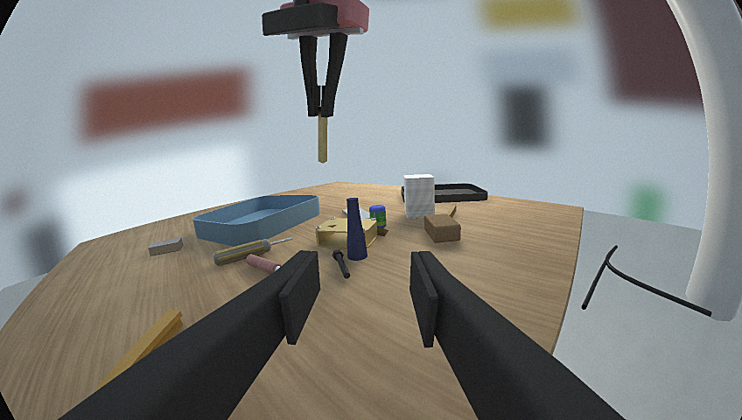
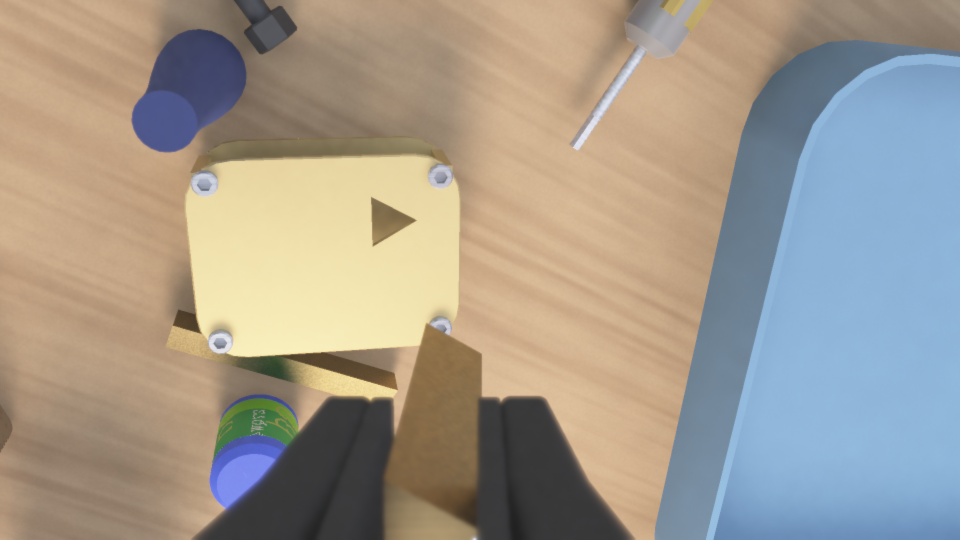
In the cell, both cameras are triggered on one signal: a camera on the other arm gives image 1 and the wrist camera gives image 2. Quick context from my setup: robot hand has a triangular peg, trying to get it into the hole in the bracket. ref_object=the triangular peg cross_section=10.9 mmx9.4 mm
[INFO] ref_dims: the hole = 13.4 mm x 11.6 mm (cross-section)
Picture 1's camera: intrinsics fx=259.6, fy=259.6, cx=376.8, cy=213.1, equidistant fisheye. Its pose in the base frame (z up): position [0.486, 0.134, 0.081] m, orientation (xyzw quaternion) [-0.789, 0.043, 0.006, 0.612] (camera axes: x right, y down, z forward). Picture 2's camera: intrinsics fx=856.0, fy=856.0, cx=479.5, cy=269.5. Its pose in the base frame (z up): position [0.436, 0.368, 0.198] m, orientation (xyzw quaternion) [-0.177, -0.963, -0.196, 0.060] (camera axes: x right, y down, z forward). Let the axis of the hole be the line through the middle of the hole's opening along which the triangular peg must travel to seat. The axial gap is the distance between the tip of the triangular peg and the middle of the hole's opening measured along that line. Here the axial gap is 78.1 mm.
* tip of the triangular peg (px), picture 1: [322, 161]
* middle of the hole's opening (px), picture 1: [332, 226]
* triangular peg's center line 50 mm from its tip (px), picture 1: [322, 119]
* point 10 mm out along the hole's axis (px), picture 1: [331, 218]
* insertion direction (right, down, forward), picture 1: [0.06, 0.97, 0.25]
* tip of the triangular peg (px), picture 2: [444, 353]
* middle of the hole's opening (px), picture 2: [387, 221]
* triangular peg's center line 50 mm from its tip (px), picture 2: [426, 472]
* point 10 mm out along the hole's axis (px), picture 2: [390, 234]
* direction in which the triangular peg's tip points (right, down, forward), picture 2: [0.00, -0.17, 0.99]
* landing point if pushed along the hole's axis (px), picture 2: [399, 216]
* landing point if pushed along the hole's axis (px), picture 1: [329, 226]

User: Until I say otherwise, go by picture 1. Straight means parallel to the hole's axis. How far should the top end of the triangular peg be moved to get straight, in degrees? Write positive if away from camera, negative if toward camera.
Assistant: +15°

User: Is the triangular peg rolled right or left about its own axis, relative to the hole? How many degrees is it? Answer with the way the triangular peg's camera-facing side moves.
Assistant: 0°

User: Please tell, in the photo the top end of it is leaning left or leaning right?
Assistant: right

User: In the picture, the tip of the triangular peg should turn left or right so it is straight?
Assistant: right
